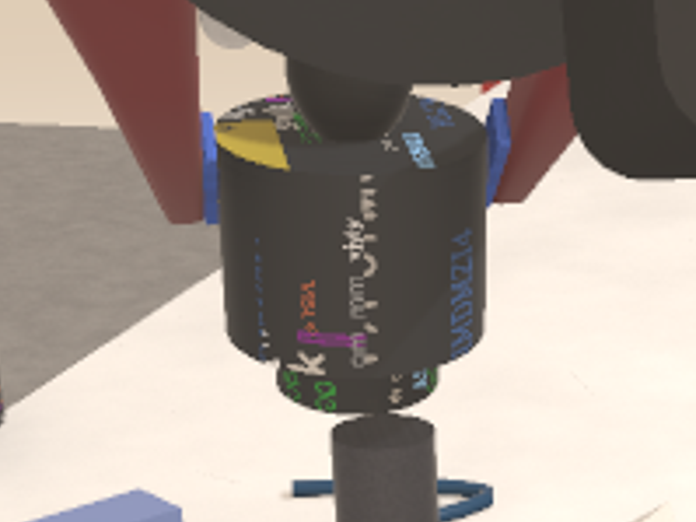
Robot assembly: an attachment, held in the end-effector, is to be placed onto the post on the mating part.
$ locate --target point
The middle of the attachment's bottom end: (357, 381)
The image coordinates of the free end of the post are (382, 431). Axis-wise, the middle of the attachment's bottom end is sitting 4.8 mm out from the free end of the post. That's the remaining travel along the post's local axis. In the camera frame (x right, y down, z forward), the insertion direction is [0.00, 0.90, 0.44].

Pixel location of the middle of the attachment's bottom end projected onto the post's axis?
(380, 396)
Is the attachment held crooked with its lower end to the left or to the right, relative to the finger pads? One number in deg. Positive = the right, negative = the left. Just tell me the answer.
-2
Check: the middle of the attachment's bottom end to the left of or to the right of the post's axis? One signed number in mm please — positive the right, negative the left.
-2.9
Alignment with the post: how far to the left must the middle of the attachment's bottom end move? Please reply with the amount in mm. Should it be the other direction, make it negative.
-2.9
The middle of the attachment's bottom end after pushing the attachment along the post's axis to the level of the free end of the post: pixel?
(359, 415)
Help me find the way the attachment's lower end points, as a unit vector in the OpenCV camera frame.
[-0.05, 0.84, 0.54]
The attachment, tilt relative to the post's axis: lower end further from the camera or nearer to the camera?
further
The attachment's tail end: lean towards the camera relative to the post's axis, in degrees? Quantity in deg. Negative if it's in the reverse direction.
7
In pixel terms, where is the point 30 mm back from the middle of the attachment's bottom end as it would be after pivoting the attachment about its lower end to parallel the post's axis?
(343, 154)
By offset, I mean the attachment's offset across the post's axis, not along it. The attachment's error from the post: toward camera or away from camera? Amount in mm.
Away from camera, 6.8 mm.
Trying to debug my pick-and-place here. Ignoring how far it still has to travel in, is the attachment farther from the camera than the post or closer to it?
Farther
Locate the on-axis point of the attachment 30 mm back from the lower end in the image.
(352, 161)
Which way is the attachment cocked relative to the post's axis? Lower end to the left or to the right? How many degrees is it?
left, 2°
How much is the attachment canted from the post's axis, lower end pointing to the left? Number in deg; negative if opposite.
2
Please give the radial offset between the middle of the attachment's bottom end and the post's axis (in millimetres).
7.4 mm
